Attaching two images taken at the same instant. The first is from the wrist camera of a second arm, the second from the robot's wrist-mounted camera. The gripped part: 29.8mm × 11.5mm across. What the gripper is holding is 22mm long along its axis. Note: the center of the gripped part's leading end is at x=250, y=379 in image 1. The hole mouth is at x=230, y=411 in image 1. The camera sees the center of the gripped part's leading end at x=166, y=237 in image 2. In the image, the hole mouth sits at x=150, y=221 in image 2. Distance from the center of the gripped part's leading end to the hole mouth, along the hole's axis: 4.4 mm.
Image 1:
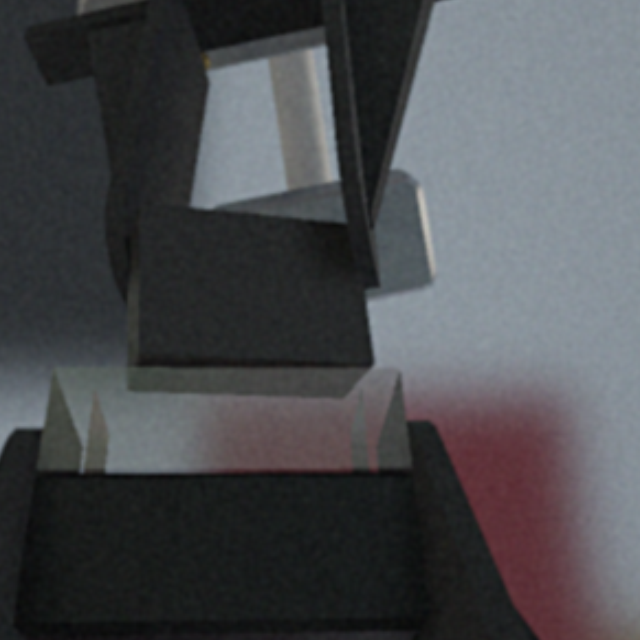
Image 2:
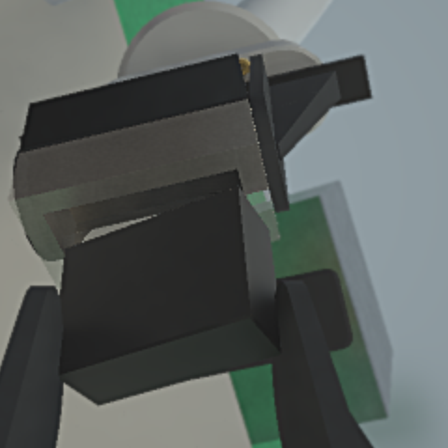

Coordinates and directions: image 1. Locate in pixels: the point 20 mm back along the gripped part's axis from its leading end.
x=242, y=246

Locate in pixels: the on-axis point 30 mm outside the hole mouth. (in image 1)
x=234, y=226

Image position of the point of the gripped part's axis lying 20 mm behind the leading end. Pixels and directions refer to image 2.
x=167, y=353

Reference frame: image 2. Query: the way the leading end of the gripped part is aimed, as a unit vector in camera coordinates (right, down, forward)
[-0.06, -0.74, 0.67]

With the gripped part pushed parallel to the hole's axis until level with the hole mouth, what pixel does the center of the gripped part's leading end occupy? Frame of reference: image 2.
x=165, y=218

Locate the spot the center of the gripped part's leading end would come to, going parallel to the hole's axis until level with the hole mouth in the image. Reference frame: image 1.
x=250, y=411

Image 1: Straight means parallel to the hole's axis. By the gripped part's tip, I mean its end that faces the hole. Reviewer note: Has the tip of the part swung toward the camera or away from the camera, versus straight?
The tip has swung 7° away from the camera.

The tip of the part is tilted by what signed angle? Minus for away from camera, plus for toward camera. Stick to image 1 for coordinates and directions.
-7°

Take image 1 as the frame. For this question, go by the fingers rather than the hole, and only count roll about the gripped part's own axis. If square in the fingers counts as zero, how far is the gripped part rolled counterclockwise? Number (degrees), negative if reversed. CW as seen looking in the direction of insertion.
+29

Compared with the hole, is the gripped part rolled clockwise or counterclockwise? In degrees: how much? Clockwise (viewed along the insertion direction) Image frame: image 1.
counterclockwise, 14°

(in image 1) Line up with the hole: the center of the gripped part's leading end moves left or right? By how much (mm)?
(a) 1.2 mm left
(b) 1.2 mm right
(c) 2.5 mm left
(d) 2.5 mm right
c

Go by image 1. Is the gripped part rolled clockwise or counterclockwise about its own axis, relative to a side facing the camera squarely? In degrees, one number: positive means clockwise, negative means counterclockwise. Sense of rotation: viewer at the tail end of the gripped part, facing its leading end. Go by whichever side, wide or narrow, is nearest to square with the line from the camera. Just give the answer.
-16

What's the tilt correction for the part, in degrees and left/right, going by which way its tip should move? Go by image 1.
4° left

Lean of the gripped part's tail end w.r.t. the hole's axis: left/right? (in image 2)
left

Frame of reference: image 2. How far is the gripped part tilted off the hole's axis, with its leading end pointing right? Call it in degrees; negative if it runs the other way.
+2

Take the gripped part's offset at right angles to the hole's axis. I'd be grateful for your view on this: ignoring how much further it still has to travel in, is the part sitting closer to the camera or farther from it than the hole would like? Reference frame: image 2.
closer
